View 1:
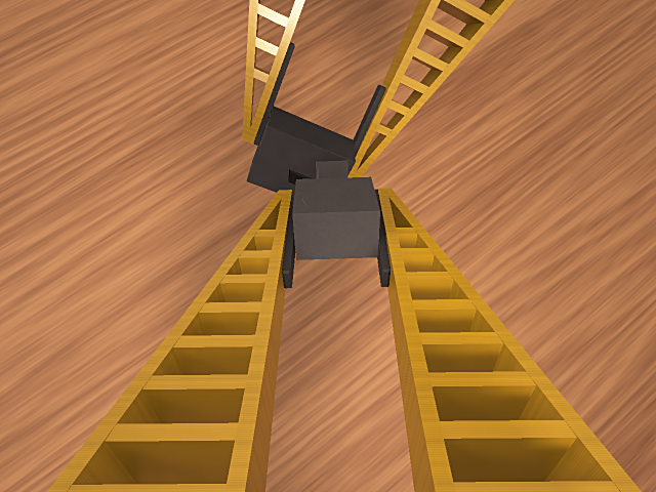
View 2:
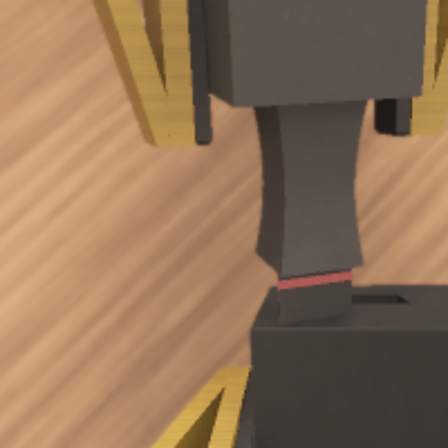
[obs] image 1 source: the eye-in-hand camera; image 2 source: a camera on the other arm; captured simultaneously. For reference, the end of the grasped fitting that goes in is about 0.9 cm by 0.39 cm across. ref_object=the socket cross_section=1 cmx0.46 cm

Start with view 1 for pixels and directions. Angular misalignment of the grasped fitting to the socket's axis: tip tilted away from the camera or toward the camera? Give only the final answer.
Away
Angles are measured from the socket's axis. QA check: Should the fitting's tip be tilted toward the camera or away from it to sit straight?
The tip should be tilted 7.7° toward the camera.
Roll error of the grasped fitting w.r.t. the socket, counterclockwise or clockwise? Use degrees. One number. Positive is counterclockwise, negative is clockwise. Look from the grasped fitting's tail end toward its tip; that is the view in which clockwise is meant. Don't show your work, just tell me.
25.6
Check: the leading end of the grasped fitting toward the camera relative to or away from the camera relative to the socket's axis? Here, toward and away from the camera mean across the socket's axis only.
Toward
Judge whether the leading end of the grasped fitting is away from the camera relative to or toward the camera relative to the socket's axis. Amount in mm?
6.2 mm toward
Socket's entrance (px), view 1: (300, 180)
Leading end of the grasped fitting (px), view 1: (331, 166)
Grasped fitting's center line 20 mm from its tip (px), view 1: (333, 193)
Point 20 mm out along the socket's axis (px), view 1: (296, 215)
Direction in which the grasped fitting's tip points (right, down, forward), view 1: [-0.02, -0.53, 0.85]
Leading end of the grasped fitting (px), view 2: (309, 313)
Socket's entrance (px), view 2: (370, 298)
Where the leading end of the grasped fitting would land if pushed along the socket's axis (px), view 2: (309, 318)
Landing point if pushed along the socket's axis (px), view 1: (331, 165)
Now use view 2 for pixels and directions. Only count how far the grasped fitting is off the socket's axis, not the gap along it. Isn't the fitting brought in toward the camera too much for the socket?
Yes
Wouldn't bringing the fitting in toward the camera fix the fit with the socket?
No
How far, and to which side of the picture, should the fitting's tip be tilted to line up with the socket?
1.5° to the right
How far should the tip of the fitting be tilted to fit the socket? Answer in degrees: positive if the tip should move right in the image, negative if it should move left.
+1.5°
